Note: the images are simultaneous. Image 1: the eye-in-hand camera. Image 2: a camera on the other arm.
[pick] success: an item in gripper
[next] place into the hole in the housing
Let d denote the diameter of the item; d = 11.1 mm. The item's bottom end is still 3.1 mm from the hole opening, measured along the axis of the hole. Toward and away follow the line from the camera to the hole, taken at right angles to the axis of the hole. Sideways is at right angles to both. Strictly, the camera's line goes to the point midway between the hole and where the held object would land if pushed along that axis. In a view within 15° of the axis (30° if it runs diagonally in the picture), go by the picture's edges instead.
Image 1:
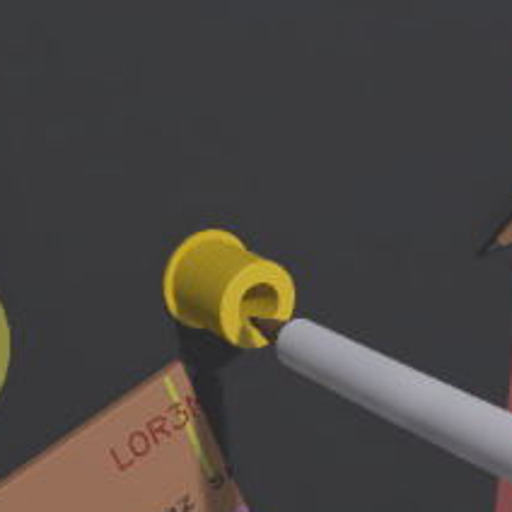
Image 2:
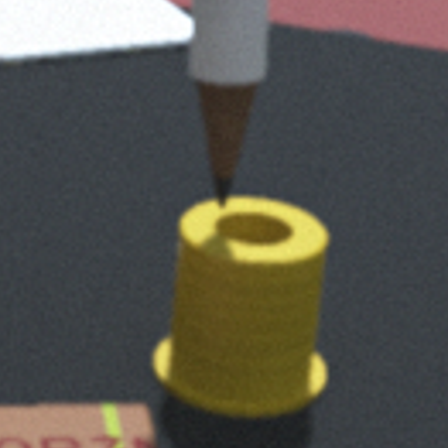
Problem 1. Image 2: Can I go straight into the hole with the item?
No. Tilt the item's rear end 3° to the right and 4° toward the viewer, pivoting on its leading end. Move the item 5.0 mm to the right. Then guide it straight in.
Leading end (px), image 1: (249, 318)
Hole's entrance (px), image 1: (259, 306)
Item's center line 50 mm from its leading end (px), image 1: (378, 383)
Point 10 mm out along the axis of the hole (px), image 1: (283, 319)
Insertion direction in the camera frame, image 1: [-0.71, -0.23, 0.66]
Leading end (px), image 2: (221, 206)
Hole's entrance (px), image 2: (253, 228)
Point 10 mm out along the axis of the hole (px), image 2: (260, 166)
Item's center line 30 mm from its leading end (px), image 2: (230, 9)
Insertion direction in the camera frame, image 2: [-0.09, 0.96, 0.28]
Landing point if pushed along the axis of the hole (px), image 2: (220, 226)
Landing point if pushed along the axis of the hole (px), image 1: (242, 314)

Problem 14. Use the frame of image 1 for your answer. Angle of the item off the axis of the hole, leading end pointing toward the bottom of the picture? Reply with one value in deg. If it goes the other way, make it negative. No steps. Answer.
1
